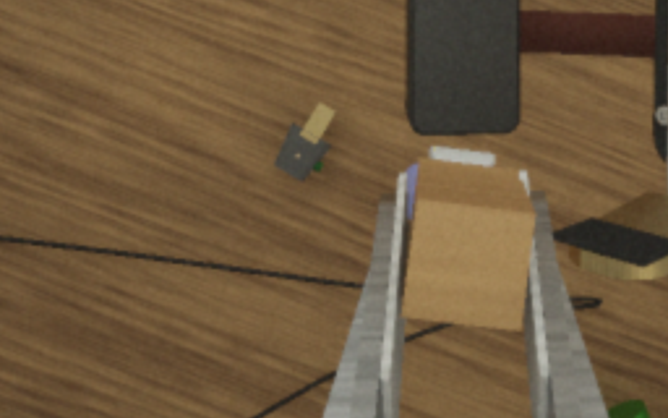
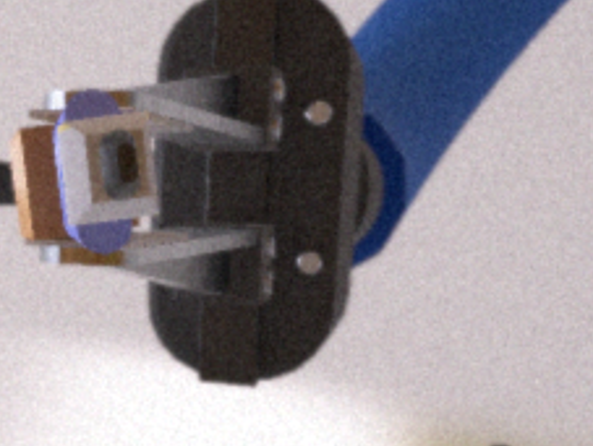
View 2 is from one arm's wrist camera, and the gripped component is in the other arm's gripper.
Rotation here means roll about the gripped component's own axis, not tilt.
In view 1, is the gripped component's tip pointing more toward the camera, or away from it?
Away

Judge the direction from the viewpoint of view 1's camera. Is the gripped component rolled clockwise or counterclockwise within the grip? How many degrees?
8° clockwise

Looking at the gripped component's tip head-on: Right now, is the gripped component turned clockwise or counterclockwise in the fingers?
Counterclockwise

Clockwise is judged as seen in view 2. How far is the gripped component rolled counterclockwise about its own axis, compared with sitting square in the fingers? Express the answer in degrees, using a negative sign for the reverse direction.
+8
